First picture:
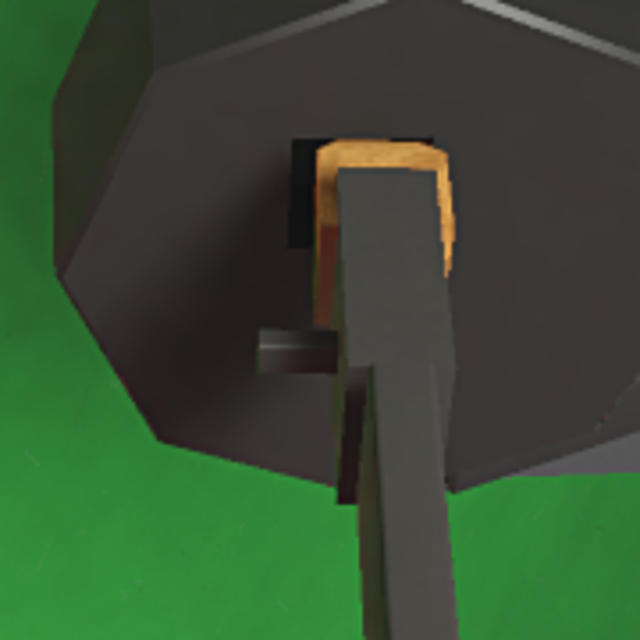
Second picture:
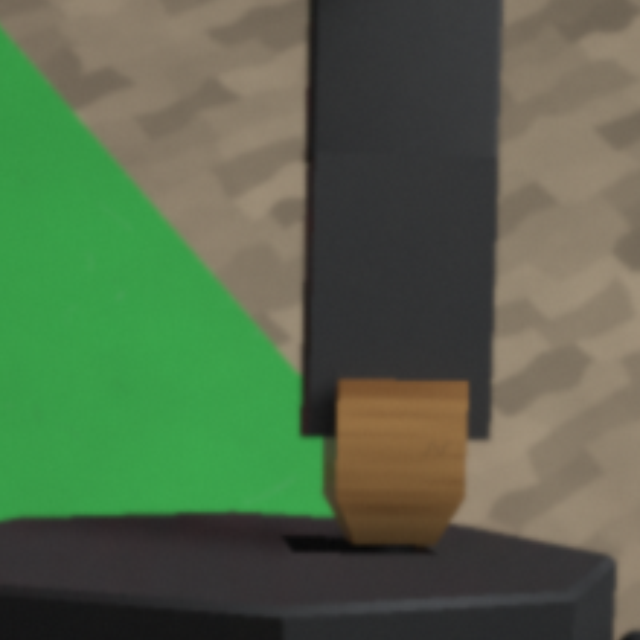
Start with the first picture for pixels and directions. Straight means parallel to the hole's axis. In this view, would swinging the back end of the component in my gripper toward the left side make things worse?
Yes
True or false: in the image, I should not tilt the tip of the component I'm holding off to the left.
False
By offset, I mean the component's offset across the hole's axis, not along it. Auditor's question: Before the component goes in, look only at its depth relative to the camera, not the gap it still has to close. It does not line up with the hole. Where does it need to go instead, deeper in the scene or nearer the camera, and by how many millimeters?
Deeper in the scene, 2 mm
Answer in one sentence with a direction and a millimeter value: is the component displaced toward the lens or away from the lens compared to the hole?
It is displaced 2 mm toward the lens.
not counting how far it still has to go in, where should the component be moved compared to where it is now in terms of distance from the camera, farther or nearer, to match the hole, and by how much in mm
farther, 2 mm
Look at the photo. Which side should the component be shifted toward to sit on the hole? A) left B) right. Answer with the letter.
A
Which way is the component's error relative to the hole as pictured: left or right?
Right
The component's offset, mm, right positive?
1 mm
